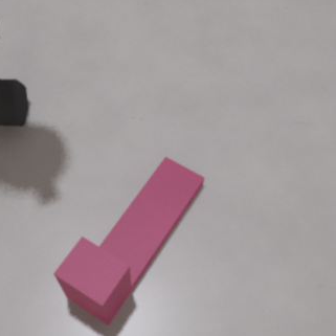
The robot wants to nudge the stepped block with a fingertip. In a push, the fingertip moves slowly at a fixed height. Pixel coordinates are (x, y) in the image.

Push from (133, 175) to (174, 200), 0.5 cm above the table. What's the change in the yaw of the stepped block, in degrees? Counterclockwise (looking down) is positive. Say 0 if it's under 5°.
-19
